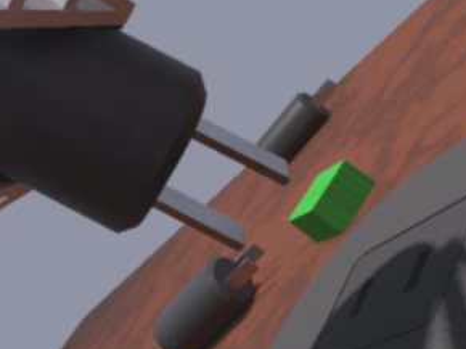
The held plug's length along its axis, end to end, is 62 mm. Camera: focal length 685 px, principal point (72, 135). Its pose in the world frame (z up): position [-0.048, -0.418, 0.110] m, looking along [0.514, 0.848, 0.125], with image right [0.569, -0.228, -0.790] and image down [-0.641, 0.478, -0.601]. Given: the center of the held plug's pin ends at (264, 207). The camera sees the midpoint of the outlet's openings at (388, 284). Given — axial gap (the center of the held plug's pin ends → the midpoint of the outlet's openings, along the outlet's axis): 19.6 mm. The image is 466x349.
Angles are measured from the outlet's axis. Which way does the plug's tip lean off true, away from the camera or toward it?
Away
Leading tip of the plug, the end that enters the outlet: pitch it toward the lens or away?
Toward the lens
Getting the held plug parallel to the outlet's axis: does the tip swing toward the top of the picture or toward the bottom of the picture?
Down
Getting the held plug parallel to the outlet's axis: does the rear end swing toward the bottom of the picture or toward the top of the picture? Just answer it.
Up
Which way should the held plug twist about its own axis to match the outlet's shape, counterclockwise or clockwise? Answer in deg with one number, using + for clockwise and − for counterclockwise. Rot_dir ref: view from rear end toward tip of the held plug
34
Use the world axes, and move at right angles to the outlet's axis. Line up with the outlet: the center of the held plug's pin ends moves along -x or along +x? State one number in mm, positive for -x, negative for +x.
0.4
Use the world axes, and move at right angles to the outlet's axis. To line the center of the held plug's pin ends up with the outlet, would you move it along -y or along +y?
-y
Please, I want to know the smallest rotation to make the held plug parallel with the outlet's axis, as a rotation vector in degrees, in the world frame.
[0, 12, 0]
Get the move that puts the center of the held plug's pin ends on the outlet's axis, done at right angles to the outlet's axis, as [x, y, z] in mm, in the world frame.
[-0.4, -3.5, 0.0]
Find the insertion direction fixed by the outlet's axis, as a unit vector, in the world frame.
[0.00, 0.00, -1.00]
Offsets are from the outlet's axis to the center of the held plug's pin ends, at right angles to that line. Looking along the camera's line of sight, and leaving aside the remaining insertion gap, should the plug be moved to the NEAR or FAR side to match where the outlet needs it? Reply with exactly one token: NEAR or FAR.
NEAR
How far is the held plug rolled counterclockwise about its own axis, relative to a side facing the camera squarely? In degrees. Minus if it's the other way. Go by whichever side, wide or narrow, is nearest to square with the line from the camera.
-22
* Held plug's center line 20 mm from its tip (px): (147, 146)
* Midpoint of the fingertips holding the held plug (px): (73, 96)
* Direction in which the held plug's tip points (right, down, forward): [0.89, 0.46, -0.02]
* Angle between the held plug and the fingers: 61°
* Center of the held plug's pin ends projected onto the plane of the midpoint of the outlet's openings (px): (374, 289)
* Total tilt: 12°
